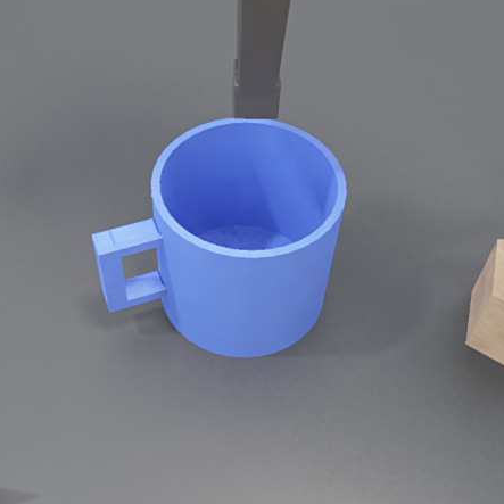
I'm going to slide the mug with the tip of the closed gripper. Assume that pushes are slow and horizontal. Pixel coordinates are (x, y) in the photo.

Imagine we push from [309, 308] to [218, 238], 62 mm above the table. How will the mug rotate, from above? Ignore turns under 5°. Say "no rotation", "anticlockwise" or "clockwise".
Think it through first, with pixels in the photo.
In the photo, it goes mostly left.
The center of mass is at [233, 250]. Projected to the push's height, it's at [235, 207].
The push's line passes below the center of mass.
Pushing left, below the center of mass, turns it clockwise.
Answer: clockwise
